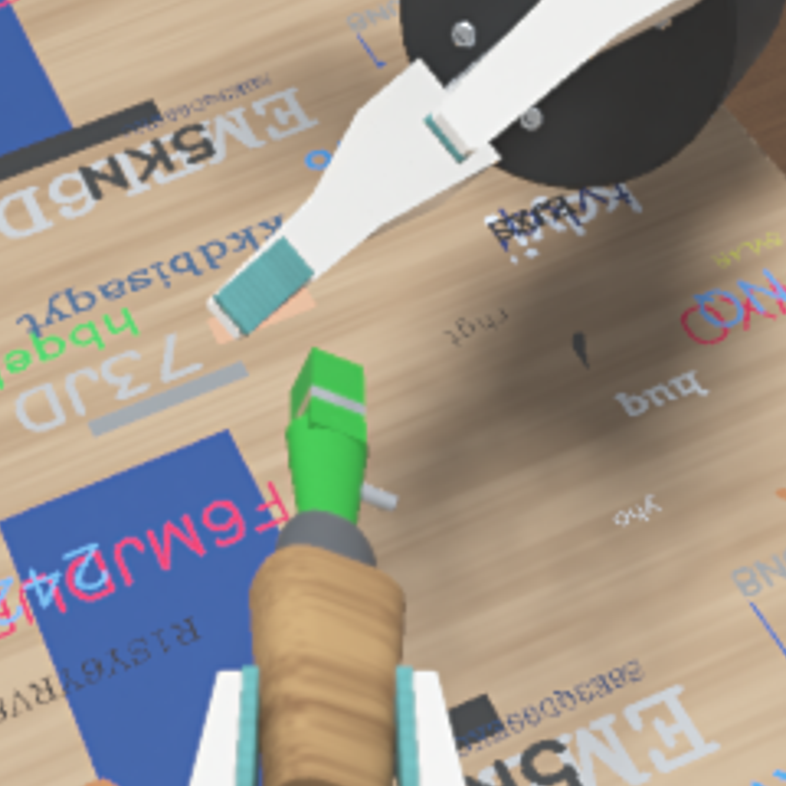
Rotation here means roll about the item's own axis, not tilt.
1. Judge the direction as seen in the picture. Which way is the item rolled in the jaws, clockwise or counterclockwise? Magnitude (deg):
clockwise, 23.8 degrees
